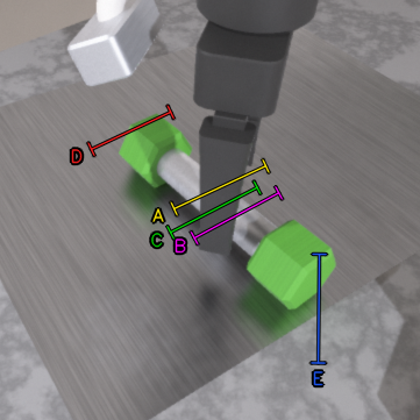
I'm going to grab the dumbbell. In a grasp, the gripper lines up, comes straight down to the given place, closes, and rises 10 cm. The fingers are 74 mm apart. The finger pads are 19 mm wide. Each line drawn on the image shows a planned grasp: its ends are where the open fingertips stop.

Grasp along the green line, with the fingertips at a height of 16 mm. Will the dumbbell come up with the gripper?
Yes
